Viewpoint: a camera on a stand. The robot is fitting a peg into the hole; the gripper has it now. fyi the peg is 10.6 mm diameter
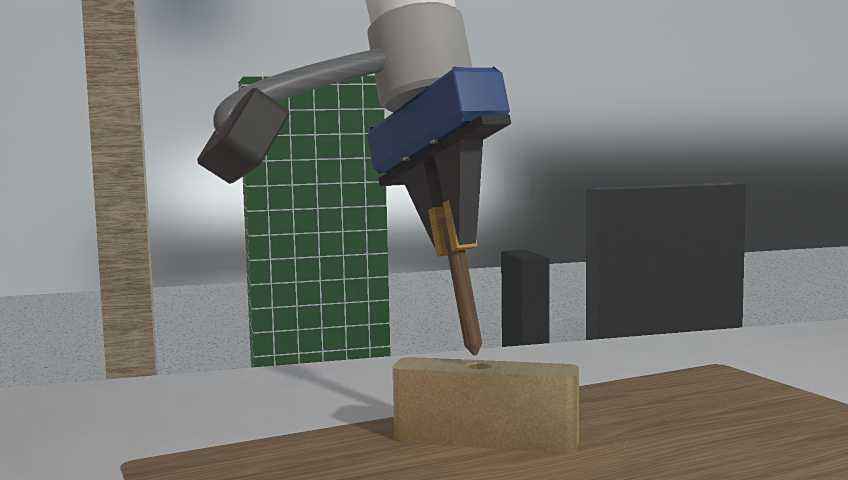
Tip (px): (475, 355)
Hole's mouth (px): (479, 365)
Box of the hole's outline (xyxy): [467, 362, 490, 369]
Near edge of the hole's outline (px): (479, 369)
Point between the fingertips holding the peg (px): (457, 251)
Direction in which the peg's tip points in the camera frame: [0.18, 0.97, -0.14]
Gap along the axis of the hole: 7.0 mm
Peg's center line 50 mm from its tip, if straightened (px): (474, 270)
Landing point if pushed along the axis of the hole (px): (475, 367)

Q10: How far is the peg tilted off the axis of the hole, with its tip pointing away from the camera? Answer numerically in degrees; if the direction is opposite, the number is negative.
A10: -15

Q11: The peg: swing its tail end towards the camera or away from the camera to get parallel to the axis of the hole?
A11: Towards

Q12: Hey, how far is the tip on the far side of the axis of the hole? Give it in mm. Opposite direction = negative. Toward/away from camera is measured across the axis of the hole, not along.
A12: -2.8
